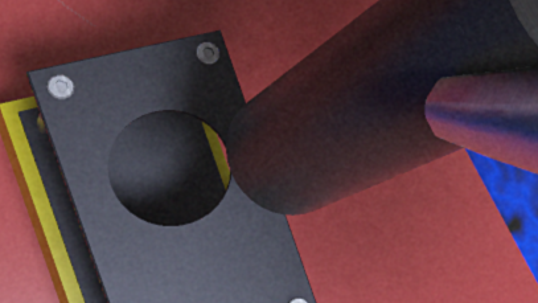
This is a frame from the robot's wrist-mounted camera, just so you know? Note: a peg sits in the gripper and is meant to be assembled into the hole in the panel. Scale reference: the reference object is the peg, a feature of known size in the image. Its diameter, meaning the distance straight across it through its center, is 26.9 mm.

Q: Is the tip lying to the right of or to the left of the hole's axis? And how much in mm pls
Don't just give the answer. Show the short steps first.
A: Tip at (285, 154), hole at (172, 167)
Gap along the axis ≈ 38.8 mm
Pushed straight in, it lands at (237, 179)
Its miss has a component of 66.4 px to the right
Scale that way ≈ 4.19 px/mm
Offset = 66.4 / 4.19 = 15.8 mm
=> 15.8 mm right
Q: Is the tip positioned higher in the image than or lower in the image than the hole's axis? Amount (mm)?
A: 1.5 mm lower
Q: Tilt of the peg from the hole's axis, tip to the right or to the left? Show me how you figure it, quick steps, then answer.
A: Tip at (285, 154)
50 mm back along its center line: (405, 84)
If it were straight, that would be at (382, 104)
The difference has a component of 23.7 px to the right
At about 5.63 px/mm, that's 23.7 / 5.63 = 4.2 mm
Its tail end leans asin(4.2 / 50) = 5° that way, so its tip points to the left
=> left
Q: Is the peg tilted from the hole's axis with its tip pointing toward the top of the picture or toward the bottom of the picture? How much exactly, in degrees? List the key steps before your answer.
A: Tip at (285, 154)
50 mm back along its center line: (405, 84)
If it were straight, that would be at (382, 104)
The difference has a component of 23.3 px toward the top of the picture
At about 5.9 px/mm, that's 23.3 / 5.9 = 3.9 mm
Its tail end leans asin(3.9 / 50) = 4° that way, so its tip points toward the bottom of the picture
=> 4 deg down
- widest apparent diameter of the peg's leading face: 111 px
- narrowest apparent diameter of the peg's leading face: 100 px
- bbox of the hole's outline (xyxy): [108, 110, 231, 226]
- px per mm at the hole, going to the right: 4.4
